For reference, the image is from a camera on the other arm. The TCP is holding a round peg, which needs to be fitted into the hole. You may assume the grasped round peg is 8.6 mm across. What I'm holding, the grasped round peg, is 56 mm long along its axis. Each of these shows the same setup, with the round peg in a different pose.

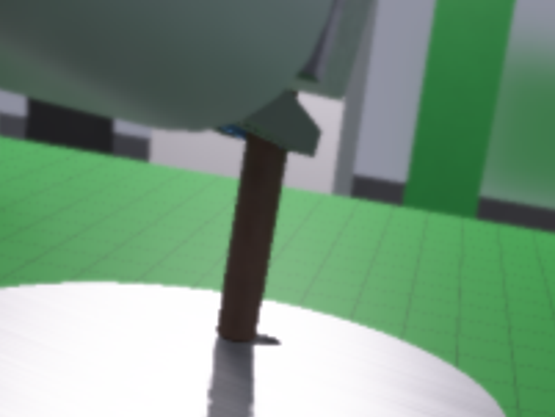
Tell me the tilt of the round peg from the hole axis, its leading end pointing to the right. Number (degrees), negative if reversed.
-0.5
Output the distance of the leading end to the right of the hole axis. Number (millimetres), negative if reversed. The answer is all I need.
-5.3

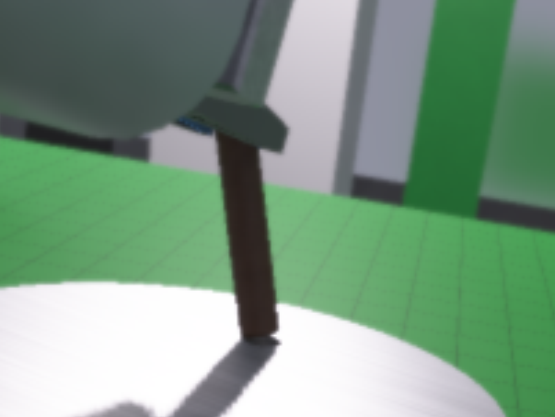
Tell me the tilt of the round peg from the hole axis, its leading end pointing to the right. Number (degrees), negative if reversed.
+15.7
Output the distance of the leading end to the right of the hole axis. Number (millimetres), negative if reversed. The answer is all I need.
-0.4

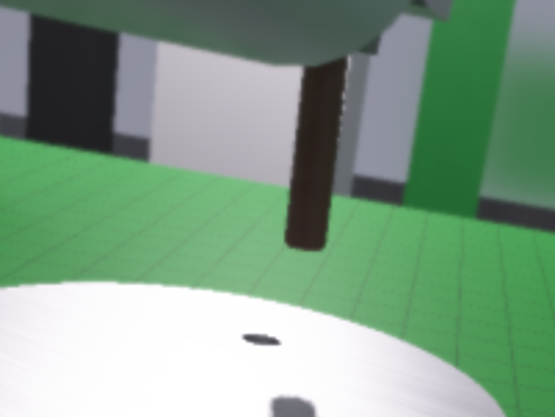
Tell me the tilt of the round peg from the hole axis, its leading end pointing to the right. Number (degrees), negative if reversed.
+3.1
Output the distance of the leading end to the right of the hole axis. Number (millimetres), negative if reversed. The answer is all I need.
+5.6

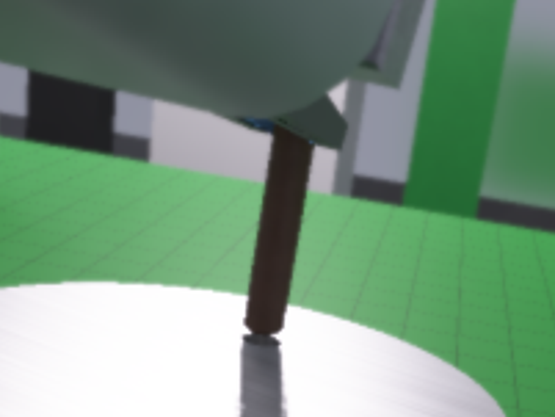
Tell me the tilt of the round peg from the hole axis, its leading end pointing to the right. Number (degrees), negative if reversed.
0.0
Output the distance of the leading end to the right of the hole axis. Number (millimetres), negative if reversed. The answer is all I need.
0.0

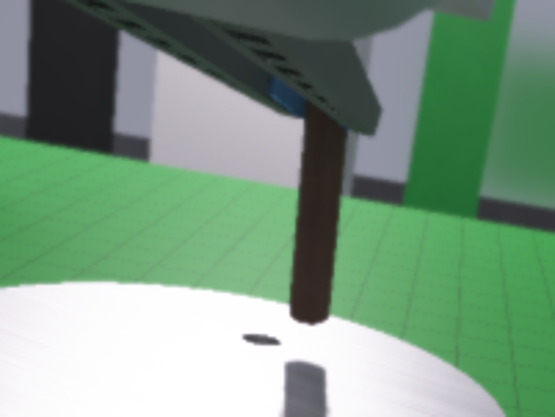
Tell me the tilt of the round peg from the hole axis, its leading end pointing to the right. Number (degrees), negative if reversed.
+4.5
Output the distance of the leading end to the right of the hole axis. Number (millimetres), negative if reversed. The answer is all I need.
+8.9

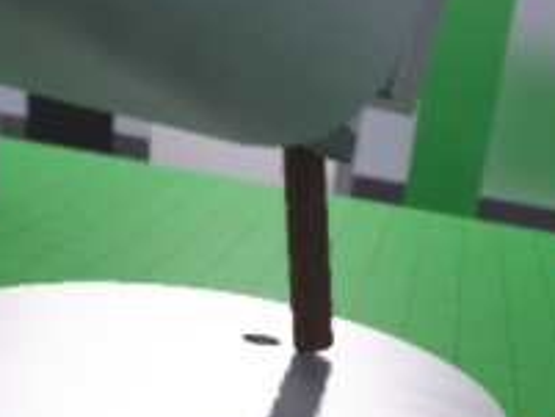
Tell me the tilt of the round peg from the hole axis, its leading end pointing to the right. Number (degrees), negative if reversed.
+12.4
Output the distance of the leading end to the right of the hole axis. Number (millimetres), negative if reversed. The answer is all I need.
+11.0
